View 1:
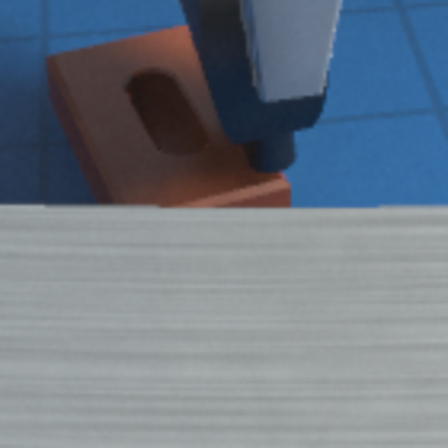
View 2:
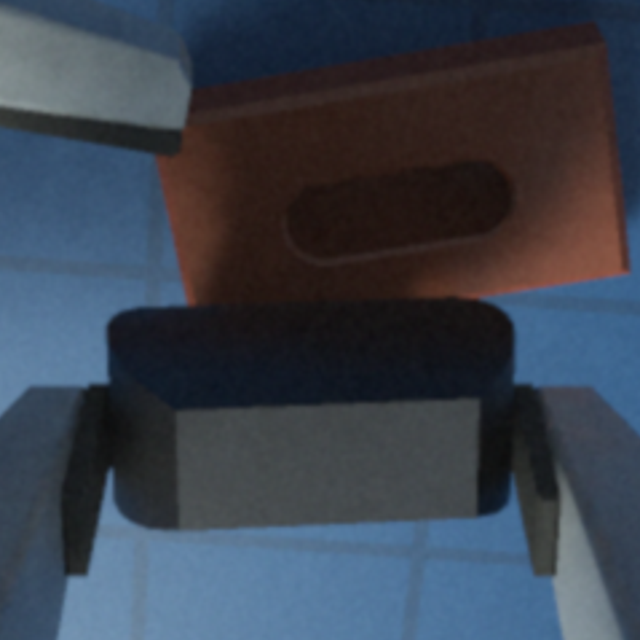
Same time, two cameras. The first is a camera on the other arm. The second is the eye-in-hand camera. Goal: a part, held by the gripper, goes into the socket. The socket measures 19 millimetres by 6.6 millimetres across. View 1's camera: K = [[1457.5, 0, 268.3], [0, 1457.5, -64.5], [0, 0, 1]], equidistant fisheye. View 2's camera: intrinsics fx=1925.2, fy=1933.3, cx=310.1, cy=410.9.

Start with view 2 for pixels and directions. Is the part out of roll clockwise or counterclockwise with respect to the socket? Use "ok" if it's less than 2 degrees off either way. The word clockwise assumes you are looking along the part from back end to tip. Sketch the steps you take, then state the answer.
Across its tip, its midline runs from x=187, y=336 to x=387, y=329
Matched to the socket, that would run from x=189, y=353 to x=386, y=313
So it's rolled about 10° clockwise
Answer: Clockwise
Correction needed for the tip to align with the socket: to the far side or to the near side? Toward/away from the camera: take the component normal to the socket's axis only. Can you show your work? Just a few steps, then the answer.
View 2: tip at x=288, y=333, socket at x=398, y=212
View 1: tip at x=262, y=135, socket at x=166, y=110
Let g be the gap along the axis, d the offset away from view 2's camera, and s the offset to the right in view 2
s ≈ -9.8 mm
In view 2 it looks 8.9 mm out along the axis: 0.33 g + 0.94 d + 0.09 s = 8.9
In view 1 it looks -3.8 mm out along the axis: 0.81 g + 0.09 d + 0.58 s = -3.8
Solving: g = 1.2 mm, d = 10.0 mm
Answer: Near side
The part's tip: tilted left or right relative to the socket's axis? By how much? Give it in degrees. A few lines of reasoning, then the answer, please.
Tip at x=288, y=333
30 mm back along its center line: x=327, y=459
If it were straight, that would be at x=283, y=497
The difference has a component of 45.2 px right
At about 14.13 px/mm, that's 45.2 / 14.13 = 3.2 mm
Its back end leans asin(3.2 / 30) = 6° that way, so its tip points left
Answer: 6 degrees left
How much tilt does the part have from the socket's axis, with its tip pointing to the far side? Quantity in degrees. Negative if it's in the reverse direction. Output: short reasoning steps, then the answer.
Tip at x=288, y=333
30 mm back along its center line: x=327, y=459
If it were straight, that would be at x=283, y=497
The difference has a component of 33.9 px to the near side
At about 12.64 px/mm, that's 33.9 / 12.64 = 2.7 mm
Its back end leans asin(2.7 / 30) = 5° that way, so its tip points to the far side
Answer: 5
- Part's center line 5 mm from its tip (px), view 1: x=256, y=99
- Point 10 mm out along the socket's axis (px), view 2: x=404, y=254
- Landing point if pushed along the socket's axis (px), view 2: x=288, y=327
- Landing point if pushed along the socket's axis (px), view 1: x=262, y=142
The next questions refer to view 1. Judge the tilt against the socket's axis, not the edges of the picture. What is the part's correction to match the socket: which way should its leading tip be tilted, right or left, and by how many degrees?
Left, 6 degrees
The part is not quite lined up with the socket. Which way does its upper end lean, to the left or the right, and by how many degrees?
To the left, 6°
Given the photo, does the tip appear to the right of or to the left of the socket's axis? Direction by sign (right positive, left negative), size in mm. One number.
11.6
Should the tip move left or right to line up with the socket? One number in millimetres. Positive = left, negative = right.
11.6
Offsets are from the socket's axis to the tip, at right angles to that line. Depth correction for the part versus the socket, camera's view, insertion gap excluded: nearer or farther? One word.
farther
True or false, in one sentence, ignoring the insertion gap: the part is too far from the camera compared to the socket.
False, it is not too far from the camera.
